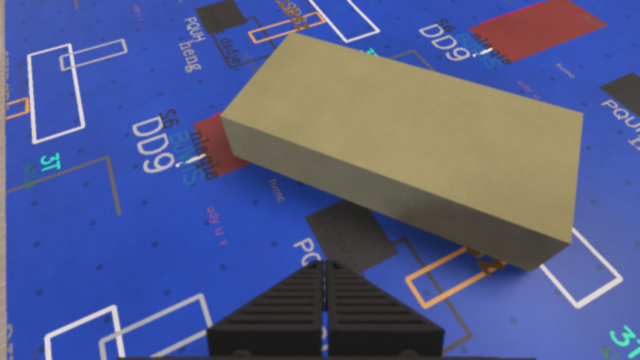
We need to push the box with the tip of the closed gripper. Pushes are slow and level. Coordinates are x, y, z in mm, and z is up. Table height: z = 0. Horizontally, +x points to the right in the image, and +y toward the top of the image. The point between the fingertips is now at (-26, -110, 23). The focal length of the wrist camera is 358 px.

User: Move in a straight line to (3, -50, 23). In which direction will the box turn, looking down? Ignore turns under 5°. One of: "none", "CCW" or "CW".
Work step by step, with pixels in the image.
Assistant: The push goes from (324, 266) to (389, 134).
In the image, it goes mostly up.
The center of mass is at (395, 136). Projected to the push's height, it's at (398, 122).
The push's line passes through the center of mass.
Pushing up, through the center of mass, slides it with almost no turn.
Answer: none

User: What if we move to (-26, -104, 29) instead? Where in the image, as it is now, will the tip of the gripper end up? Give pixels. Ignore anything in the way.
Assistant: (324, 245)

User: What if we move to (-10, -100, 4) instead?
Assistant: (363, 259)

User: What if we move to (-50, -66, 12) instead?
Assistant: (271, 180)

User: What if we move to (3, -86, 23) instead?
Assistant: (400, 206)

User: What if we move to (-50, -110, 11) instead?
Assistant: (263, 278)
